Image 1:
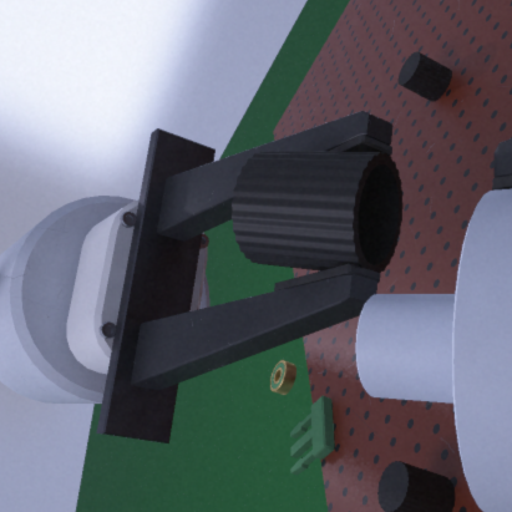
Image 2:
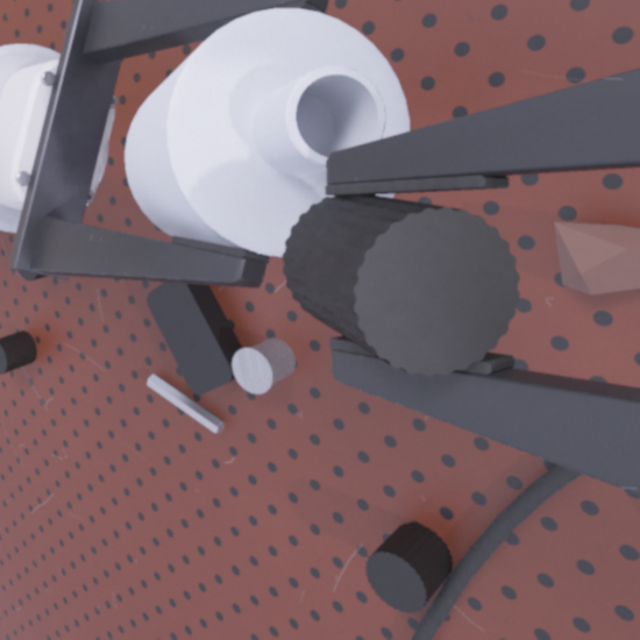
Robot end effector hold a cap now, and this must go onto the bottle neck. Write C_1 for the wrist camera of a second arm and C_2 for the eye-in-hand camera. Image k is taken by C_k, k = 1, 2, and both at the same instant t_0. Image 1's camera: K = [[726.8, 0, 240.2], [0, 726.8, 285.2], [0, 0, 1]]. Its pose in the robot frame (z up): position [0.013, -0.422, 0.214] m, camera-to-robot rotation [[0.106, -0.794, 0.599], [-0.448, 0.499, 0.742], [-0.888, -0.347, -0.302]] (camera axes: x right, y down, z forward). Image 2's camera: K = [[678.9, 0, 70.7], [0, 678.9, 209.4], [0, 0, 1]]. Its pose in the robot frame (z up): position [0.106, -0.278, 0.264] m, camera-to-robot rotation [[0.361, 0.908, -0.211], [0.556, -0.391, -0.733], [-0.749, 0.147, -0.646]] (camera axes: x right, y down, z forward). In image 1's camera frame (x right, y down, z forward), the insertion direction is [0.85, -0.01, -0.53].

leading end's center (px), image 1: (379, 215)
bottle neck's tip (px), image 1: (375, 345)
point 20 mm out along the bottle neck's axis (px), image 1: (275, 341)
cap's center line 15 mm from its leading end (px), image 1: (308, 210)
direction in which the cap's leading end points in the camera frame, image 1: [0.83, 0.11, -0.55]
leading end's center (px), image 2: (348, 259)
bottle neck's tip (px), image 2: (337, 116)
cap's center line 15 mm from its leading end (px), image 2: (395, 276)
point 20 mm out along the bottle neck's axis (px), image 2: (400, 95)
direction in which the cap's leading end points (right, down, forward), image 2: [-0.06, -0.10, 0.99]
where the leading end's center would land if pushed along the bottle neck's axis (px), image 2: (343, 258)
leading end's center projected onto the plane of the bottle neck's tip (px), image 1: (388, 214)
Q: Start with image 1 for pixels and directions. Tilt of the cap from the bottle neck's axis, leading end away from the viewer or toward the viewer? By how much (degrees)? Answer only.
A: 2° toward
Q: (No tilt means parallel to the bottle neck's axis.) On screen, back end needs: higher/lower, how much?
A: Lower, 7°
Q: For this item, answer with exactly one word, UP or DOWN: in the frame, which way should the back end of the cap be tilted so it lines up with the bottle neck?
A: DOWN
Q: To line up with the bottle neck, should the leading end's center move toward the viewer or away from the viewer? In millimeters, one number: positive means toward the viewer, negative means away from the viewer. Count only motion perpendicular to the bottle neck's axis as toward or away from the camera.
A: 7.4
